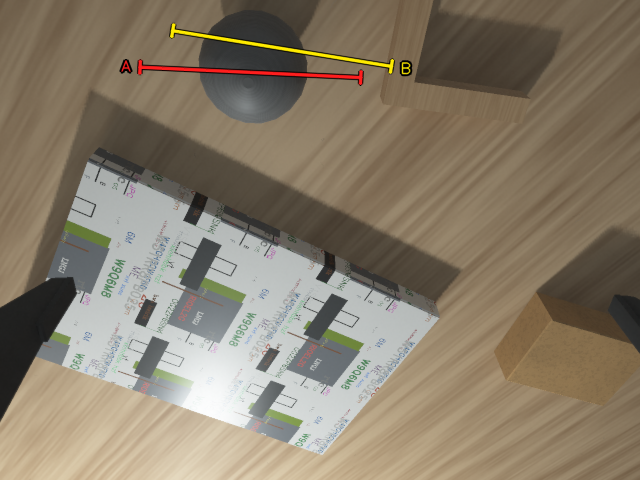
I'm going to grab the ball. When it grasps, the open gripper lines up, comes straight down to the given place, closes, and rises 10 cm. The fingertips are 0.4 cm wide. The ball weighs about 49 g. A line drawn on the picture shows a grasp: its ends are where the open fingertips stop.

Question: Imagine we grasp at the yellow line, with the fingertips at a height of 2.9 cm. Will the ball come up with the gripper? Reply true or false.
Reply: true
